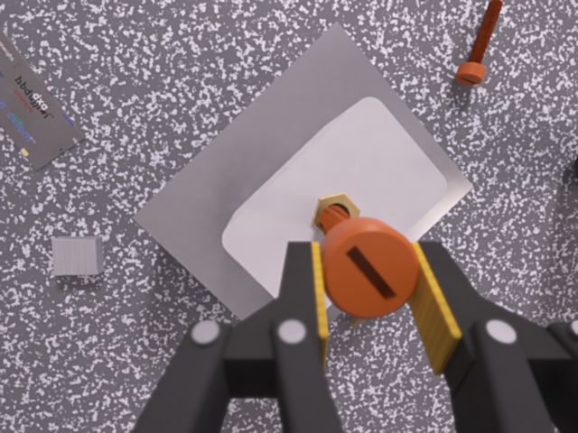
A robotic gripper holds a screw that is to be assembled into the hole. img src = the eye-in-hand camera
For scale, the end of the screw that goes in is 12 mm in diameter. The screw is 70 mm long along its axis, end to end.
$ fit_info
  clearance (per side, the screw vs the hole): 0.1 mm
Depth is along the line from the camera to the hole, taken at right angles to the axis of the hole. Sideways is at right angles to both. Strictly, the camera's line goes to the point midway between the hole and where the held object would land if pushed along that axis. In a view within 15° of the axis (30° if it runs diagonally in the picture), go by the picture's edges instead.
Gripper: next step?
Swing the screw's rear end 6 degrees up in the image and 4 degrees away from the camera, pivoting on its tip. Move the screw 1.6 mm up in the image and 2.2 mm away from the camera. Then slide it straight in.
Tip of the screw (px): x=332, y=219
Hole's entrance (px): x=336, y=217
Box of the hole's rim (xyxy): [323, 203, 350, 230]
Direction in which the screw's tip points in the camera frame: [0.00, -0.17, 0.98]
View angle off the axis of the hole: 15 degrees
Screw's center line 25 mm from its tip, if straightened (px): x=348, y=227
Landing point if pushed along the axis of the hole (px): x=330, y=218
